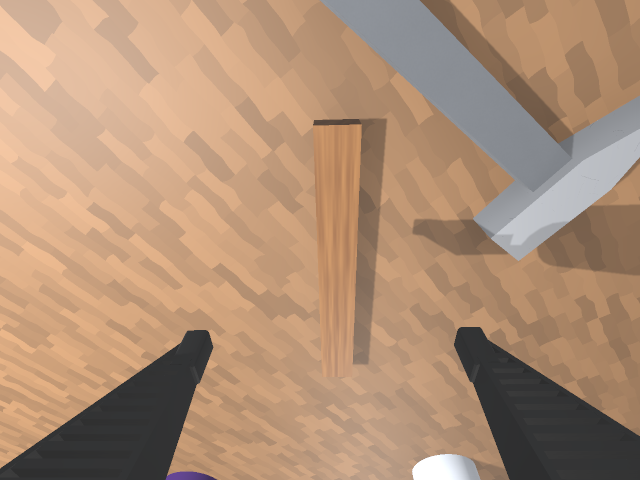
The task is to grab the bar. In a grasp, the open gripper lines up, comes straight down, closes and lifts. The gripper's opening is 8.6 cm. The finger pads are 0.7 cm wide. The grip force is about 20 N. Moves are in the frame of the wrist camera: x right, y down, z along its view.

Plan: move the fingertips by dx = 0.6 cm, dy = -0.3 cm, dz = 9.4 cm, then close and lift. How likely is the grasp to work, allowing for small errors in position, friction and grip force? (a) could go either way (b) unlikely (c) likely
b
